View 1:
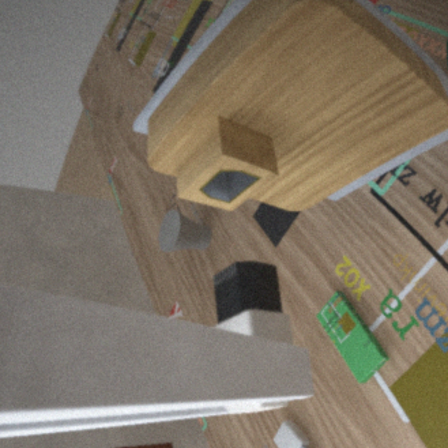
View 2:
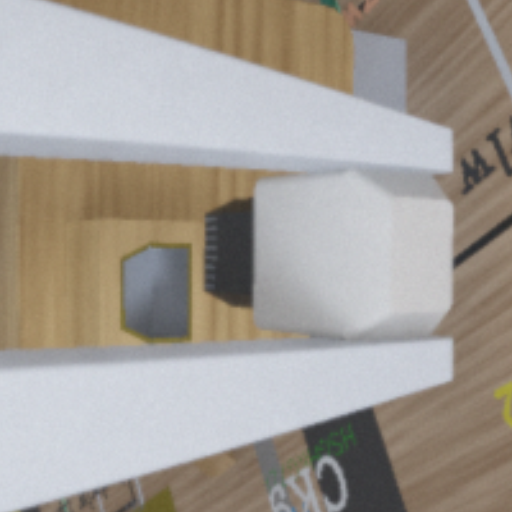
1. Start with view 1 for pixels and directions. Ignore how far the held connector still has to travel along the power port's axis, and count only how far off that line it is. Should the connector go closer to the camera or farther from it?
Farther
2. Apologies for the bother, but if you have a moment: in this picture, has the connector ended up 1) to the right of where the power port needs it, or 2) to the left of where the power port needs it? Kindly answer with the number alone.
1
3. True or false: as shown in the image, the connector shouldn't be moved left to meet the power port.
False
